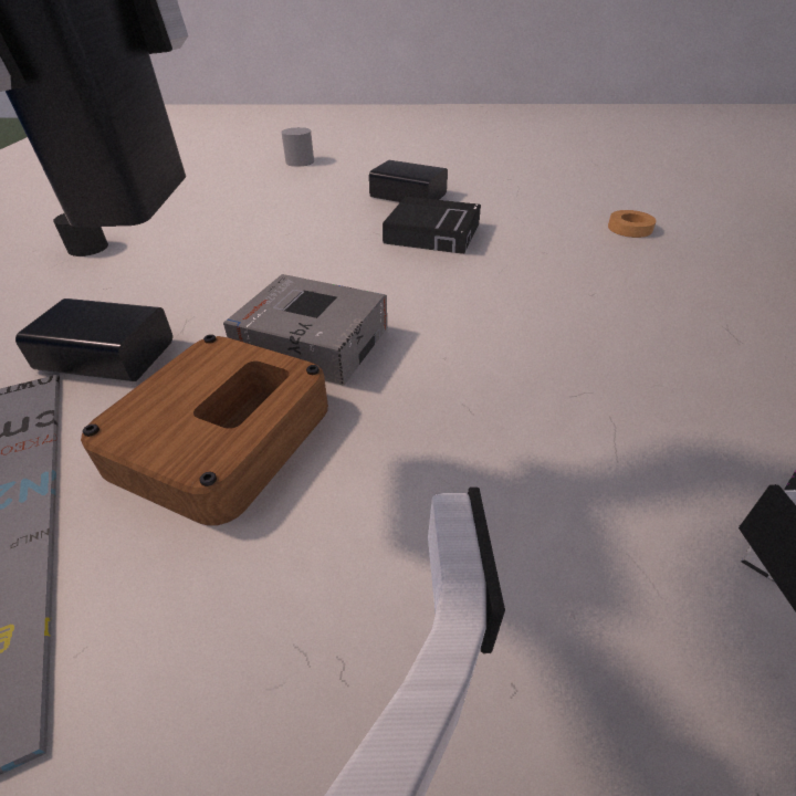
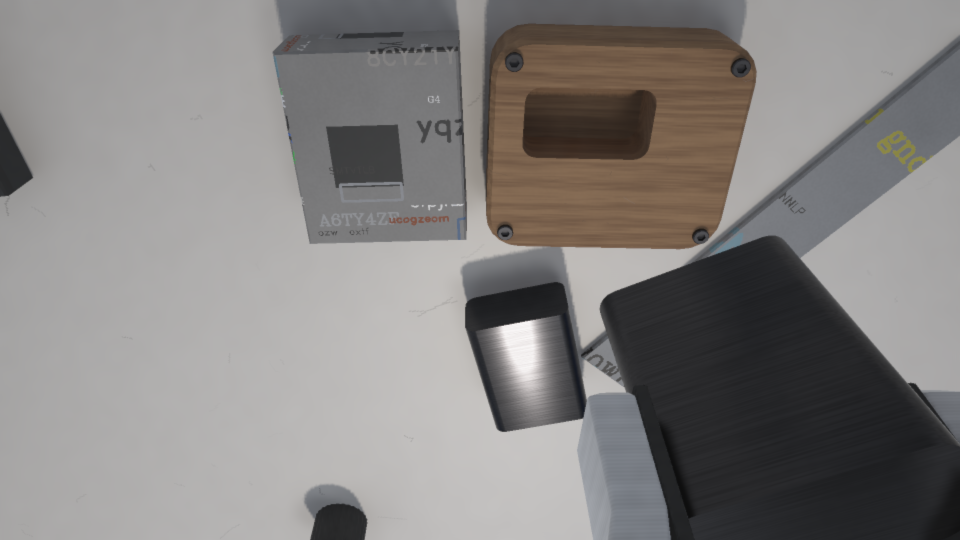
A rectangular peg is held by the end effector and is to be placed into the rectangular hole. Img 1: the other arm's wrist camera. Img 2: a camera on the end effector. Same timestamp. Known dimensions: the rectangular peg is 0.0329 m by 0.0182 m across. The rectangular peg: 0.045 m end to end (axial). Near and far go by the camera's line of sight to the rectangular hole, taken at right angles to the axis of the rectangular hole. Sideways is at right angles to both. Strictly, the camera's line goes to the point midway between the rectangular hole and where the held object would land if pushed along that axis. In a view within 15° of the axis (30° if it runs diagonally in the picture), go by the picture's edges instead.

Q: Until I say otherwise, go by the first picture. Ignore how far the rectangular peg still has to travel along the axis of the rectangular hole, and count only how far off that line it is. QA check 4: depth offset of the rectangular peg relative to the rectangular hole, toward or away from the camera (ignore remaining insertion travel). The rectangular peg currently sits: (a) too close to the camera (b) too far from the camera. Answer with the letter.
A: a

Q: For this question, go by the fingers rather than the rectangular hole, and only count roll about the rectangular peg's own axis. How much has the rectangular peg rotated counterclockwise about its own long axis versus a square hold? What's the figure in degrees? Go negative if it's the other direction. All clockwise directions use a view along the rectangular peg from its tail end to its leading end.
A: 25

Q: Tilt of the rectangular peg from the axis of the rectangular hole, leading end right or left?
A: right

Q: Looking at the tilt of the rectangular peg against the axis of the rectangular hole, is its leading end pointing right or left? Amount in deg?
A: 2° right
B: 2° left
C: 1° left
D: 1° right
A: A

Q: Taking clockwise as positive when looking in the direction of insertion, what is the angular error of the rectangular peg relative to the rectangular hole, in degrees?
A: -25°

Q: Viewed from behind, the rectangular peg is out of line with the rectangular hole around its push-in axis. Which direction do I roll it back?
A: Clockwise

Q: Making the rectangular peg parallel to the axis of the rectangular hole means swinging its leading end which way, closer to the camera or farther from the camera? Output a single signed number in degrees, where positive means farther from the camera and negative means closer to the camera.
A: -1
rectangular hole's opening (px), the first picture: (243, 392)
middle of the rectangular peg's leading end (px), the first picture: (132, 197)
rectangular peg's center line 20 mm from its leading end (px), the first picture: (97, 106)
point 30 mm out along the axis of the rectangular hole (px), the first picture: (222, 317)
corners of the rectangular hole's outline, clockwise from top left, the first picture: (188, 414), (251, 358), (293, 371), (233, 431)
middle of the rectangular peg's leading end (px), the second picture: (698, 304)
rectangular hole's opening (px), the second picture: (588, 124)
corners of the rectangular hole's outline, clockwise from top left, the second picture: (525, 87), (659, 90), (647, 160), (521, 157)
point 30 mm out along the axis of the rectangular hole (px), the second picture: (608, 172)
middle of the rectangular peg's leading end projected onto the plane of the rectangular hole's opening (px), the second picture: (624, 153)
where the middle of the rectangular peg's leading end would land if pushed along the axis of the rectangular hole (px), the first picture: (205, 404)

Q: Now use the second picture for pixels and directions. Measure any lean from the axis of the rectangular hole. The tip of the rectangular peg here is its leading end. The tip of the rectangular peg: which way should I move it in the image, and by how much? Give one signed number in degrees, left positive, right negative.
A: -2°
